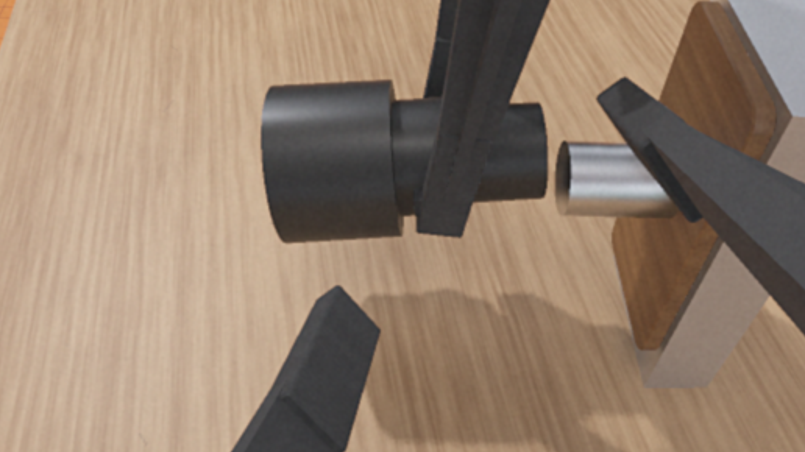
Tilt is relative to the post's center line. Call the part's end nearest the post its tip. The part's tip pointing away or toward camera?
toward
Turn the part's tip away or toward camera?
away
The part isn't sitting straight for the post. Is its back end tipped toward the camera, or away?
Away
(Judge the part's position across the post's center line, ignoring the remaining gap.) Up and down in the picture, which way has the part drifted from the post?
Up
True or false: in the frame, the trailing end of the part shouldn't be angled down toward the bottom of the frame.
True
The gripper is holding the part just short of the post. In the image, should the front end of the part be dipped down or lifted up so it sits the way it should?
down
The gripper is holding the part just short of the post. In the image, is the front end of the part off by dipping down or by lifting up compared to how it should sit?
up
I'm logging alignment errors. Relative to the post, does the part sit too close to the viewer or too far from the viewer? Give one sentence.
It sits too far from the viewer.
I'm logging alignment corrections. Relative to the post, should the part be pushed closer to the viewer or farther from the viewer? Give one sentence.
It should be pushed closer to the viewer.
